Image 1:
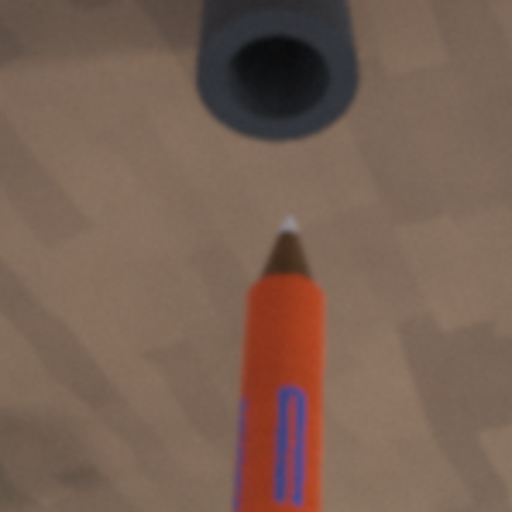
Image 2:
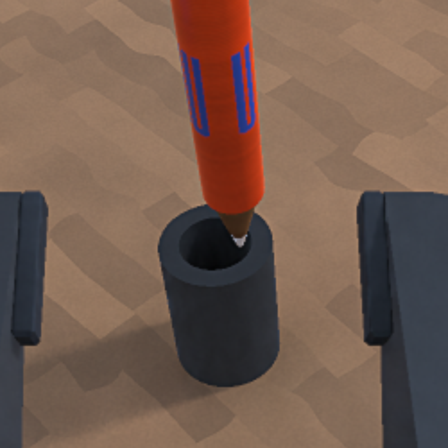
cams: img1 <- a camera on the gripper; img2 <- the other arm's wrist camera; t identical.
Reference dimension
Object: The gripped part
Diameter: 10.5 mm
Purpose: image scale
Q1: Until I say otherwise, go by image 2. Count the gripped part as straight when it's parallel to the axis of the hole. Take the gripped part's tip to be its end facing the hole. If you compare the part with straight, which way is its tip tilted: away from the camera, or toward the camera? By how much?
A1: Away from the camera, 8 degrees
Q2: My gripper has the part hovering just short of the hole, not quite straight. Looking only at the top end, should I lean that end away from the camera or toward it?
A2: Away from the camera.
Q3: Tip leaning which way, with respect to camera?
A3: Away from the camera.
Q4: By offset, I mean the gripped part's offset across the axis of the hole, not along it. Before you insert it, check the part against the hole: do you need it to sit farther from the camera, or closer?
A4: Farther
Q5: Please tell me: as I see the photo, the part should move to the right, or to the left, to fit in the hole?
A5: To the left
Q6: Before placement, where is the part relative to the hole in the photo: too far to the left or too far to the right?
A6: It's too far to the right.
